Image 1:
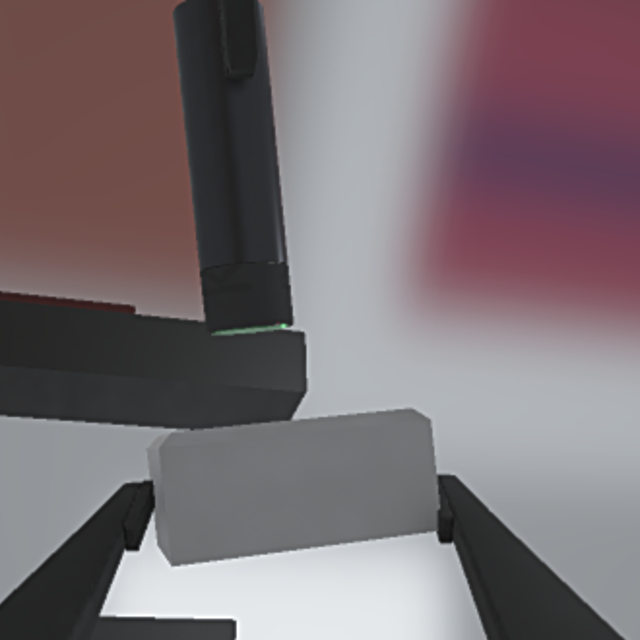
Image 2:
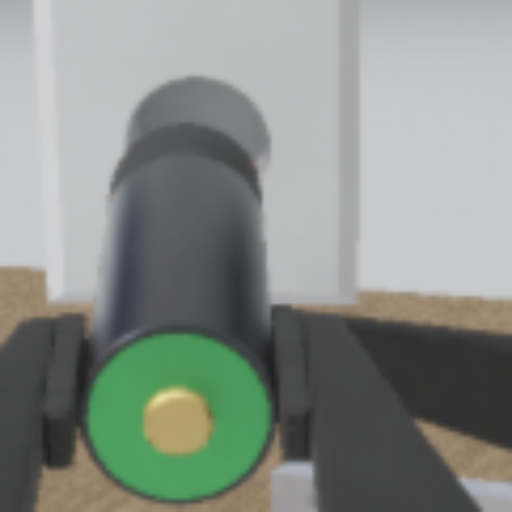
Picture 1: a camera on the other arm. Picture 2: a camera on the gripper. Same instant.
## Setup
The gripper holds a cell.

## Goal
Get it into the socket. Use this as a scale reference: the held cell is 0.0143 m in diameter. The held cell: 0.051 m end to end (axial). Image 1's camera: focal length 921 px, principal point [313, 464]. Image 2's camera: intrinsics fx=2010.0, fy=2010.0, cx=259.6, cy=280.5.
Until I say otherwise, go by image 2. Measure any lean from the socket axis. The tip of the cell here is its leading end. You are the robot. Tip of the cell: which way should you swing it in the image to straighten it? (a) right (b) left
a

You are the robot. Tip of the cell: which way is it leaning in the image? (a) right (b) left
b

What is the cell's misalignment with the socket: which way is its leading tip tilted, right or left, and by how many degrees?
Left, 4 degrees
